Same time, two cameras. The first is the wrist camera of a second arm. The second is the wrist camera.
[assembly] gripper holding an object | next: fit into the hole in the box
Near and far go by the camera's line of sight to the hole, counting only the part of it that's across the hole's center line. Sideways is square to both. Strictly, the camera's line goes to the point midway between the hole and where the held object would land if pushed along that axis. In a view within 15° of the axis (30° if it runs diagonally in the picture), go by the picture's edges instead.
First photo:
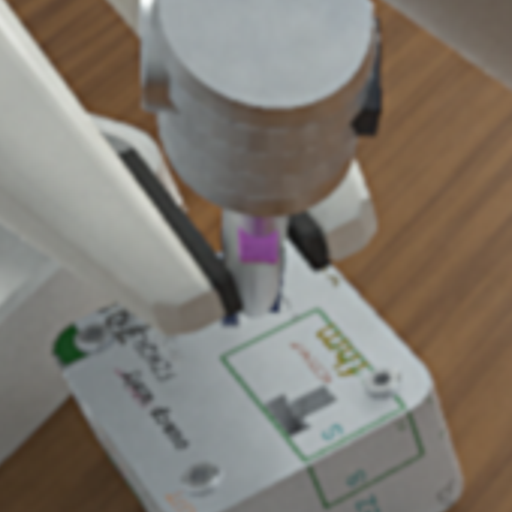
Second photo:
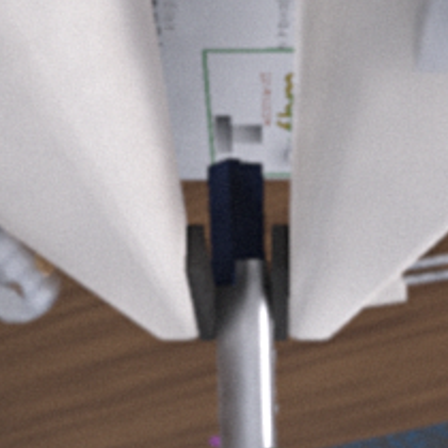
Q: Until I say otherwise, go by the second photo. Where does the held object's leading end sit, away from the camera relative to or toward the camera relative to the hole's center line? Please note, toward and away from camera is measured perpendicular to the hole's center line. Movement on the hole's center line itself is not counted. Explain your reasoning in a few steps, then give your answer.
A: The second photo: tip at [238, 162], hole at [237, 134]
The first photo: tip at [250, 301], hole at [304, 406]
Let g be the gap along the axis, d the offset away from the second photo's camera, and s the offset to the right in the second photo
s ≈ 0.1 mm
In the second photo it looks 3.6 mm out along the axis: 0.69 g + 0.72 d = 3.6
In the first photo it looks 13.7 mm out along the axis: 0.72 g - 0.68 d + 0.12 s = 13.7
Solving: g = 12.5 mm, d = -6.9 mm
Answer: toward
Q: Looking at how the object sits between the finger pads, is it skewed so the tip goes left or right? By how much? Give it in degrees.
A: left, 2°
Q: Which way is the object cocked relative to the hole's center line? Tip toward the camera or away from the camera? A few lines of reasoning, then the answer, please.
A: If it were straight, the object would be seen about 45° from end-on
It's seen about 80° from end-on
Its rear end leans 80 - 45 = 35° away from the camera, so its tip points toward the camera
Answer: toward
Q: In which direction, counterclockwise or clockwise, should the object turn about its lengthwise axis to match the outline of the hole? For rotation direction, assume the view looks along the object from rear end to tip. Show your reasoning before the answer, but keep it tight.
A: Across its tip, its midline runs from [217, 161] to [258, 164]
Matched to the hole, that would run from [214, 163] to [261, 162]
So it's rolled about 29° clockwise
Answer: counterclockwise
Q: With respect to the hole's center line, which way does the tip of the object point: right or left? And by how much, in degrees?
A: left, 2°
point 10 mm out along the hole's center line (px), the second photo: [237, 186]
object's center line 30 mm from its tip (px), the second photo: [245, 384]
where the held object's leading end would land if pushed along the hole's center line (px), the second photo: [238, 96]
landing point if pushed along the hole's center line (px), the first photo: [280, 374]
